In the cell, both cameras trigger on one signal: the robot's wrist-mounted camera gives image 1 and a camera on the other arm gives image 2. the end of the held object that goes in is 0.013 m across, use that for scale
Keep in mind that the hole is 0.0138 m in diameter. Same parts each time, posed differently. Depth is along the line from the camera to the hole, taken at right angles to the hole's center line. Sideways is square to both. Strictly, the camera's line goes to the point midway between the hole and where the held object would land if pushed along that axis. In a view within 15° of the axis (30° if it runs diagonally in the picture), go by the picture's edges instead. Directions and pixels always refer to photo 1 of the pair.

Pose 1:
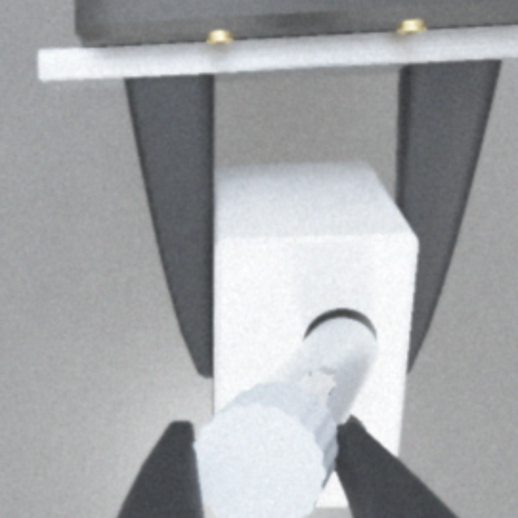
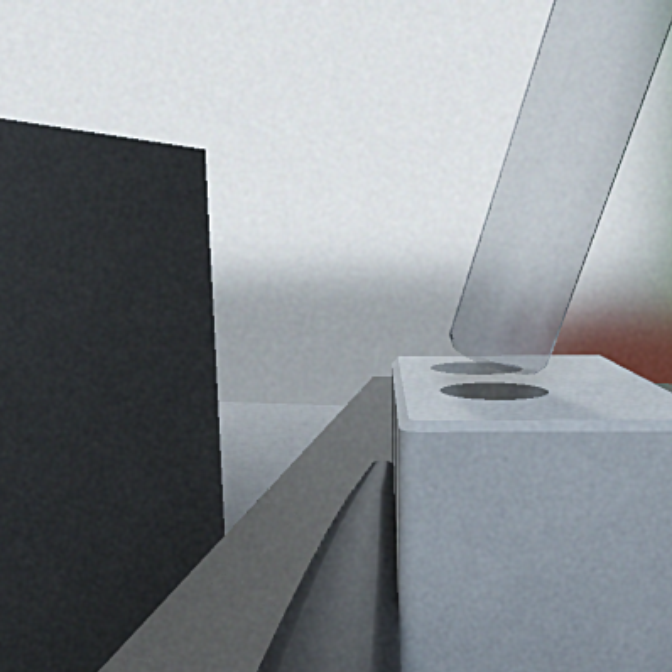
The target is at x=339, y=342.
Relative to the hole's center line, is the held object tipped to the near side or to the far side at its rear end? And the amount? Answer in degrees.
near side, 16°
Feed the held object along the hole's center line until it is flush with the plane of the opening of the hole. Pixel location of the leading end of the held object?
x=338, y=342

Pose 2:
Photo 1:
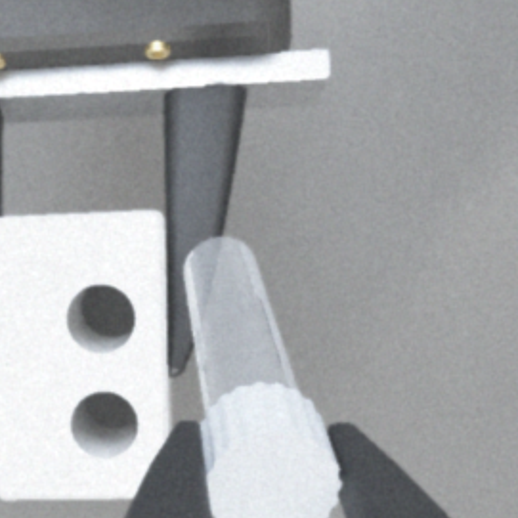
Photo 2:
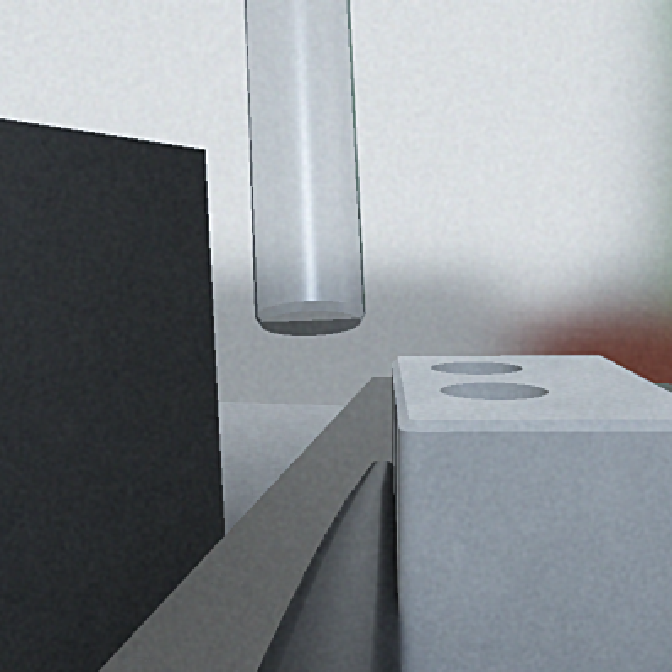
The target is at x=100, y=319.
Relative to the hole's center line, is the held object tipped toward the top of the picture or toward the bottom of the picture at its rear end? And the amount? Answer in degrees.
down, 19°
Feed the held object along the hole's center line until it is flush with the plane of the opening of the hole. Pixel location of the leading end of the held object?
x=217, y=267

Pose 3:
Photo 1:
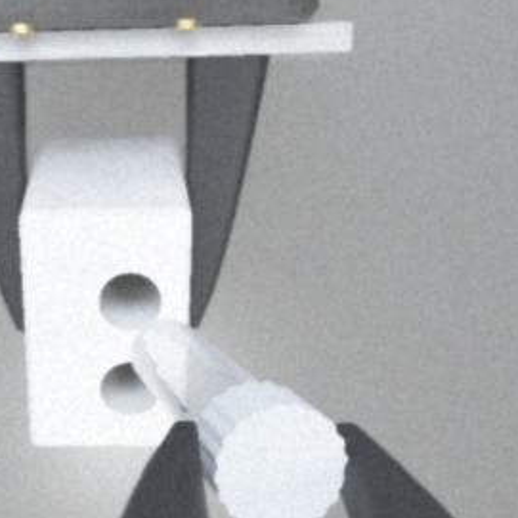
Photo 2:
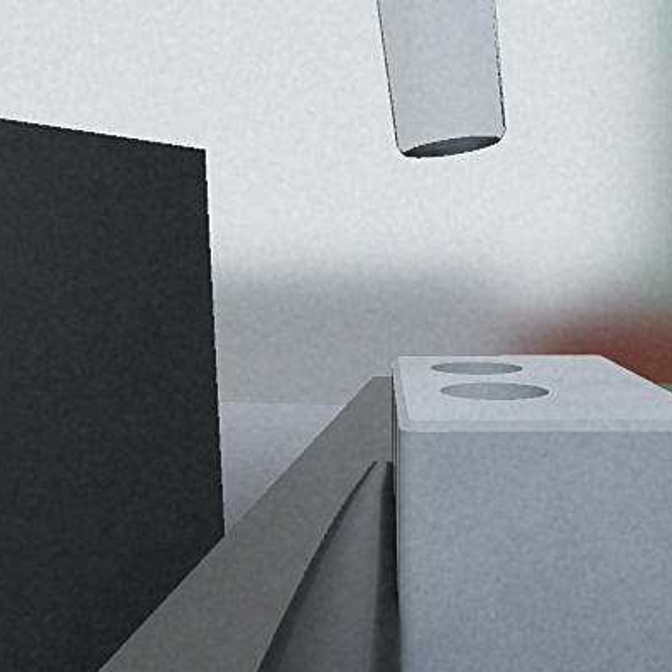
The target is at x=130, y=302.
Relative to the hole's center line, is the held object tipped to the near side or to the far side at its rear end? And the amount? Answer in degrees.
near side, 14°
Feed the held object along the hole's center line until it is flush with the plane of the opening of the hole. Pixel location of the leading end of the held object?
x=158, y=290

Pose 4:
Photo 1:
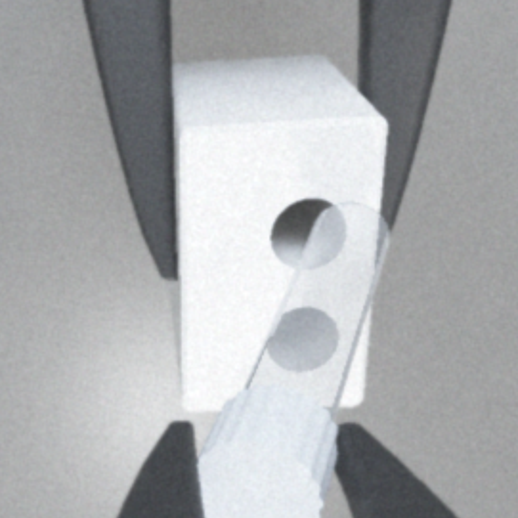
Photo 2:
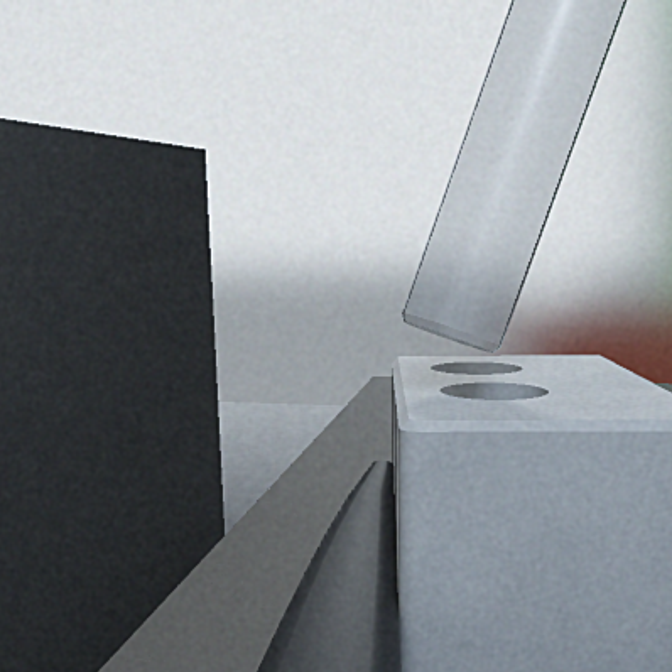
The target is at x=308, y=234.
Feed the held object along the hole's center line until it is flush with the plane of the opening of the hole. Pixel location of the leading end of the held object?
x=343, y=221
